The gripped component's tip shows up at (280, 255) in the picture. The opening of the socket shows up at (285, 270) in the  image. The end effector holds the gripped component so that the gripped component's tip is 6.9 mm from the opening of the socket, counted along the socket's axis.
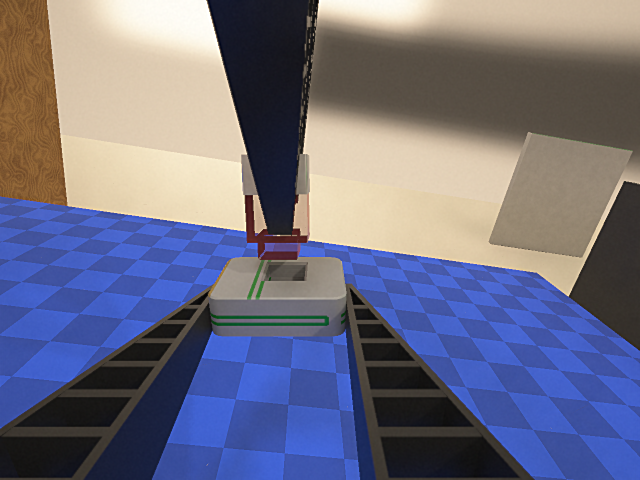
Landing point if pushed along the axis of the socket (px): (281, 271)
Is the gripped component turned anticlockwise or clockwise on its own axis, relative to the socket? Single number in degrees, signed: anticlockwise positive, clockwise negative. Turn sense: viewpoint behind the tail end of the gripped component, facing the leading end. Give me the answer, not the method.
-1
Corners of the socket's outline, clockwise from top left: (268, 262), (305, 262), (304, 279), (263, 279)
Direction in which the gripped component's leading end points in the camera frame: [0.01, 0.98, 0.19]
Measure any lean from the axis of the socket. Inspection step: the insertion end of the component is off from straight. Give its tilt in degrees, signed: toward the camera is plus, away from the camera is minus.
9°
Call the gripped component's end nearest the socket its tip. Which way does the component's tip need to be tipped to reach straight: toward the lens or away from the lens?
Away from the lens, by 9°.
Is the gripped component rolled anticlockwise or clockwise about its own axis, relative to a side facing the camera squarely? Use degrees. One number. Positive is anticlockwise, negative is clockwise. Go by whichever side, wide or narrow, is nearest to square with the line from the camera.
-8
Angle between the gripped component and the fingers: 20°
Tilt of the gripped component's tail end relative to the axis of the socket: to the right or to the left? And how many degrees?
0°
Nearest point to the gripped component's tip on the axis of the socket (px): (284, 255)
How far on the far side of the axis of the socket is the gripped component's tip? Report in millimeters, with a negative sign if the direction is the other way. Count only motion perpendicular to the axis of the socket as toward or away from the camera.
0.0
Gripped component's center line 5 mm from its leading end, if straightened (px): (280, 244)
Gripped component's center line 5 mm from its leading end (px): (280, 243)
